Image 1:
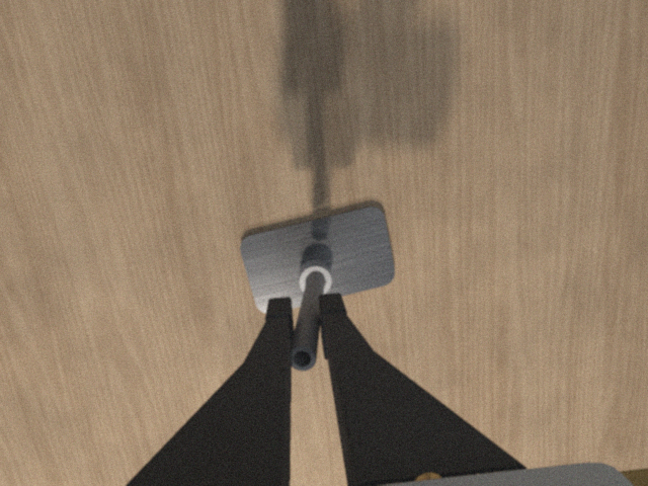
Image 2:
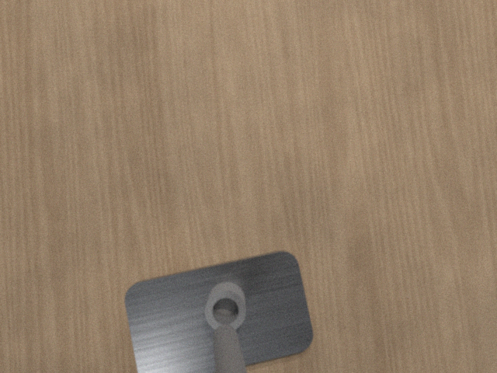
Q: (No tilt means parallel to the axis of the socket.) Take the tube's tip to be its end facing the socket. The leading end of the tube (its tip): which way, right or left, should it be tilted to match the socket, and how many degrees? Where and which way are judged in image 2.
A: Right, 7°

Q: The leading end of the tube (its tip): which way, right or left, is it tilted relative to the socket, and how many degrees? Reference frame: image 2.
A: Left, 7°

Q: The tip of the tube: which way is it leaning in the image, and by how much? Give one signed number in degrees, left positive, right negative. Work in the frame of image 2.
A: 7°

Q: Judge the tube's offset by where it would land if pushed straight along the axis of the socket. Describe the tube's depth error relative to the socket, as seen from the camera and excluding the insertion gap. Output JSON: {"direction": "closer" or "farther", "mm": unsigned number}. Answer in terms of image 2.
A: {"direction": "farther", "mm": 5.5}

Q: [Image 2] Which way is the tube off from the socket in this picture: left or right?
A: right

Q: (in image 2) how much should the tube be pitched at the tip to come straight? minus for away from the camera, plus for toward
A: +2°
